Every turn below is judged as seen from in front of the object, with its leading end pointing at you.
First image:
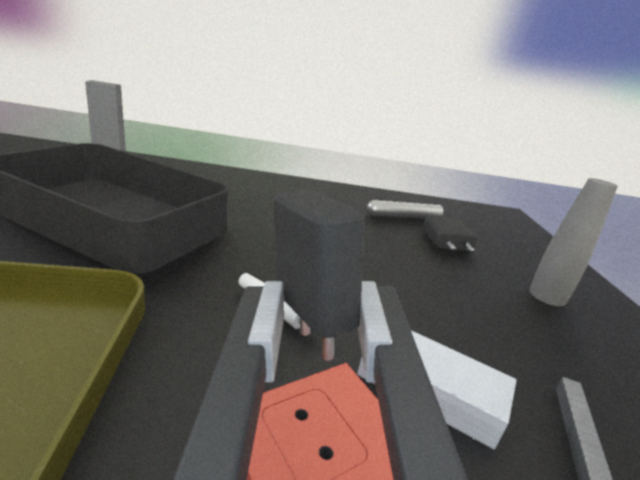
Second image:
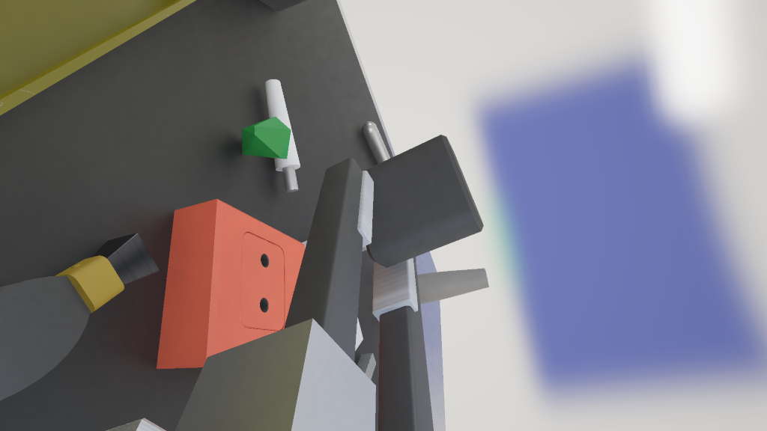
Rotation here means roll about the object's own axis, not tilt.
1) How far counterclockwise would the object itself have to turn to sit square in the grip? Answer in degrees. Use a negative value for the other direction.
30

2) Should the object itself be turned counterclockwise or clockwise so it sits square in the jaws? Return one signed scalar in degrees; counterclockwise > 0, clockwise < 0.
30
